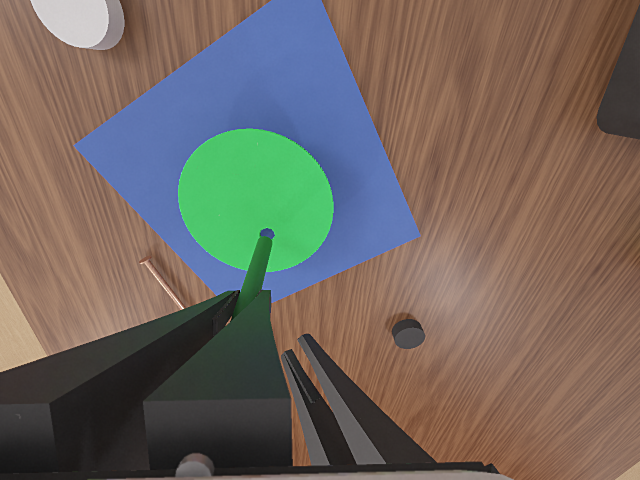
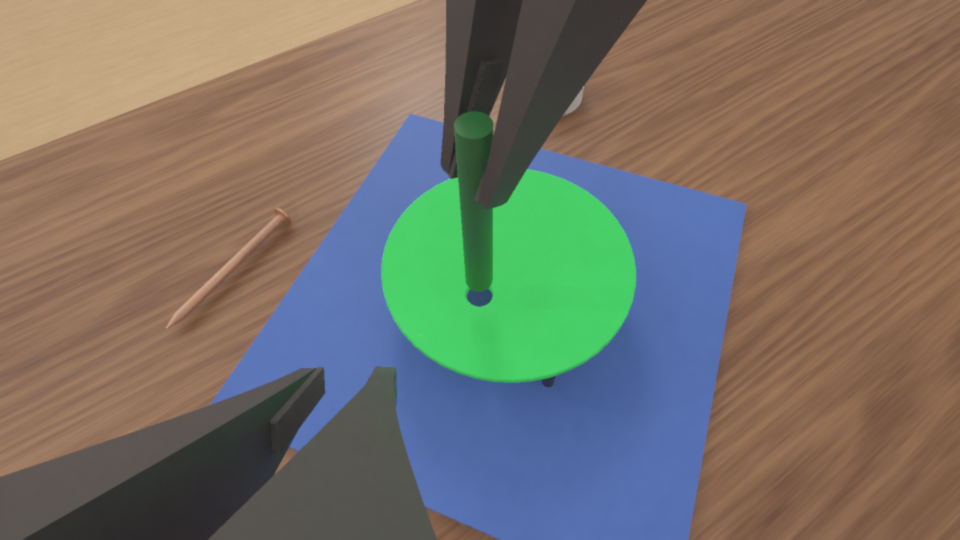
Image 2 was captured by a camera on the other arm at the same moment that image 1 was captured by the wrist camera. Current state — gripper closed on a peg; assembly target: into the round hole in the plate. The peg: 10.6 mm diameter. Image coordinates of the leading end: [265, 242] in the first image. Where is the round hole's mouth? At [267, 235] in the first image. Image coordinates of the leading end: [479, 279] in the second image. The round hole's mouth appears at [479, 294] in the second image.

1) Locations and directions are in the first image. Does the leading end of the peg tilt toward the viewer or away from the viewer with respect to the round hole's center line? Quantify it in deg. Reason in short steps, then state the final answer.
If it were straight, the peg would be seen about 32° from end-on
It's seen about 32° from end-on
Its tail end leans 32 - 32 = 0°
Answer: 0°
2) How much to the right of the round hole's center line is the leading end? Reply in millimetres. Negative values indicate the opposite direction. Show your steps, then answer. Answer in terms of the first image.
Leading end at [265, 242], round hole at [267, 235]
Gap along the axis ≈ 11.3 mm
Pushed straight in, it lands at [267, 235]
Its miss has a component of 0.0 px to the left
Scale that way ≈ 1.39 px/mm
Offset = 0.0 / 1.39 = 0.0 mm
Answer: 0.0
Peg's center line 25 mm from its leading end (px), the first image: [259, 263]
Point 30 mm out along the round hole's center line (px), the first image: [260, 257]
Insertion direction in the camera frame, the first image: [-0.02, -0.49, 0.87]
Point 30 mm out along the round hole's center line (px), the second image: [478, 252]
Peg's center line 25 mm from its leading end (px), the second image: [477, 241]
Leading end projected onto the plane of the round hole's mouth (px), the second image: [479, 294]
